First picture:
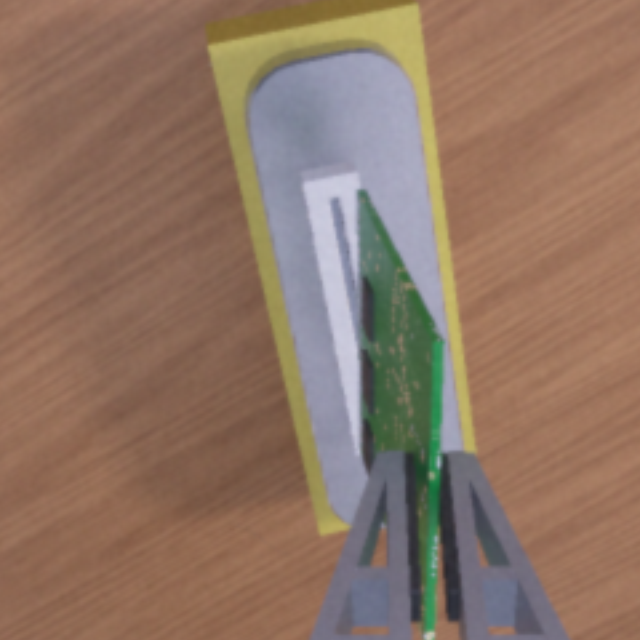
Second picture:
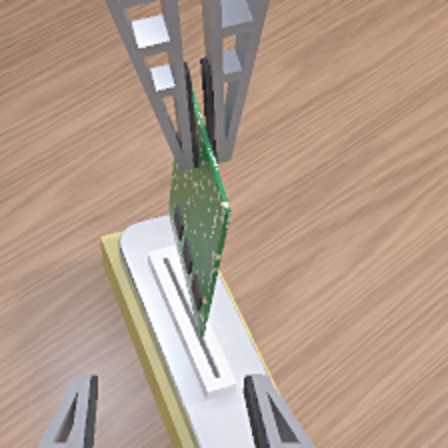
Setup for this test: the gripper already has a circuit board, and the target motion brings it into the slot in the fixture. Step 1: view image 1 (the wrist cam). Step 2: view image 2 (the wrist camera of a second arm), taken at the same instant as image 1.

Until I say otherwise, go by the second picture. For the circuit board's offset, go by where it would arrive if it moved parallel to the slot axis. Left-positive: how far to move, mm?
-3.3 mm

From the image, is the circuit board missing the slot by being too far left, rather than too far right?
Yes

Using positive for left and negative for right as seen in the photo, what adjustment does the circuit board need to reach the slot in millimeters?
-3.3 mm

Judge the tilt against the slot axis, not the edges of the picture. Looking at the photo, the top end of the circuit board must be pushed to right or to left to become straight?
left

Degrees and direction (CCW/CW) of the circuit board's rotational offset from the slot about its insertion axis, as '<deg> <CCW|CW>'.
9 CW

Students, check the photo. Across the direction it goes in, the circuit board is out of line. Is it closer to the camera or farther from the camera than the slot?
Farther

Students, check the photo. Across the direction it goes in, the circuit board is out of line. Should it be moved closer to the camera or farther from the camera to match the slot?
Closer
